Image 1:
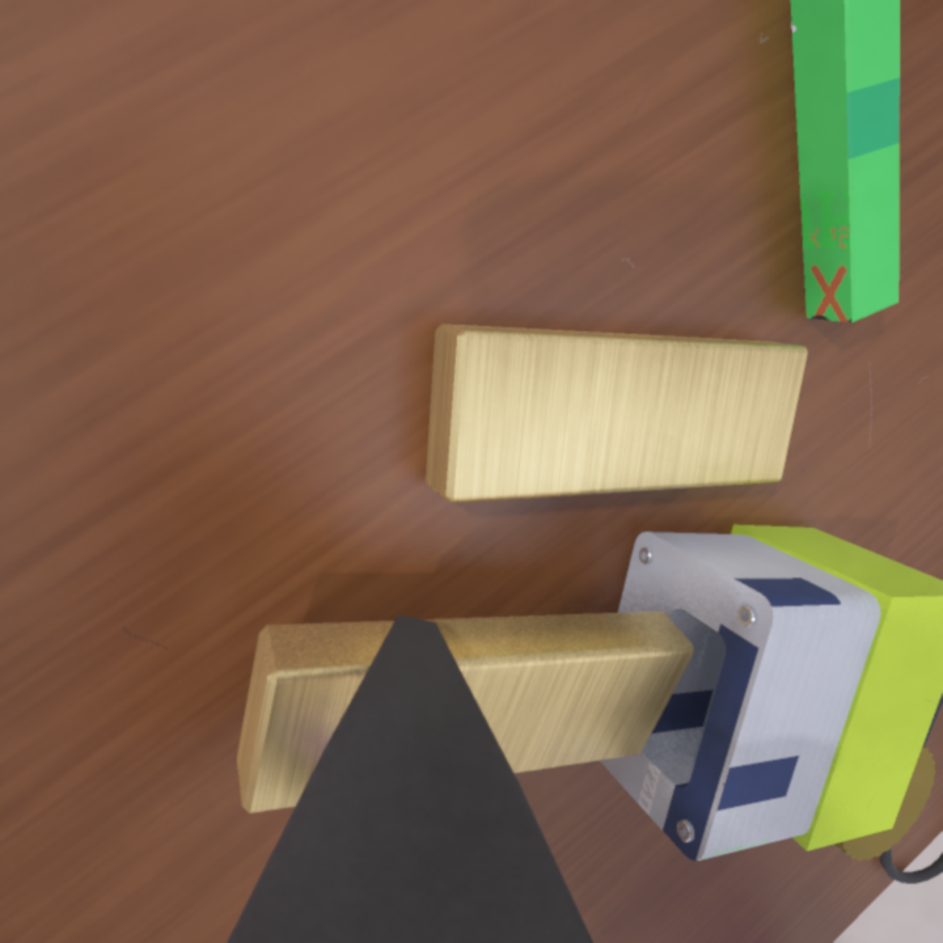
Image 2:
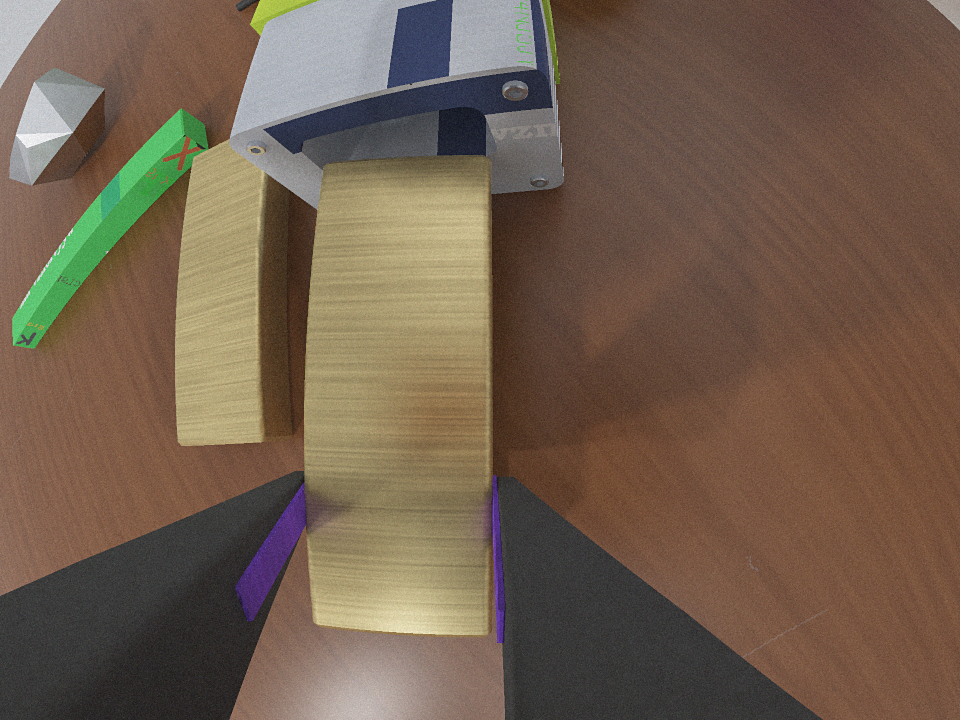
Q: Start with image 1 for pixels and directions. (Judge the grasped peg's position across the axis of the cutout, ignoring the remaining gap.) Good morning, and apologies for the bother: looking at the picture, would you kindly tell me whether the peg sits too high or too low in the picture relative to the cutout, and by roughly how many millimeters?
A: Too high, by 3.5 mm
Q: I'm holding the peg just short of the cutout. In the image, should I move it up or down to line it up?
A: down
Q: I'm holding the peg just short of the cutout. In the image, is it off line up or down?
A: up
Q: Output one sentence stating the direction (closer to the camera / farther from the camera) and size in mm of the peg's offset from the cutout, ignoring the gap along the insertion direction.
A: The peg is 5.4 mm farther from the camera.
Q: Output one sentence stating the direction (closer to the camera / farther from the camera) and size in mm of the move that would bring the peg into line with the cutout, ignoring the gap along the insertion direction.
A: Move it 5.4 mm closer to the camera.
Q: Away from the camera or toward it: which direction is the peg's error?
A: Away from the camera.
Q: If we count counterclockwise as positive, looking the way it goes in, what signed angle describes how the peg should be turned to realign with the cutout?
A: 13°
